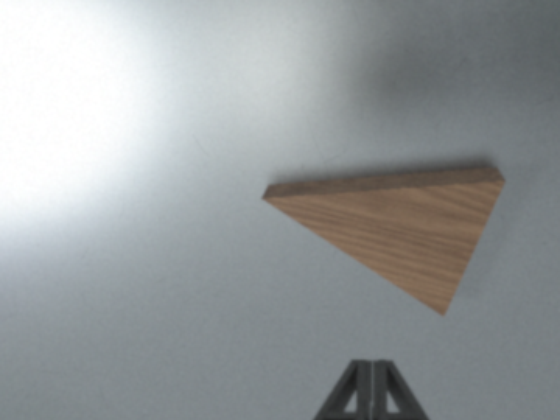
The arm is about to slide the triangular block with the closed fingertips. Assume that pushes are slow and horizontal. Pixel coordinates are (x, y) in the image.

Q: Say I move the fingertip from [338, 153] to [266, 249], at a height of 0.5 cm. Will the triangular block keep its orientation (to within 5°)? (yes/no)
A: no
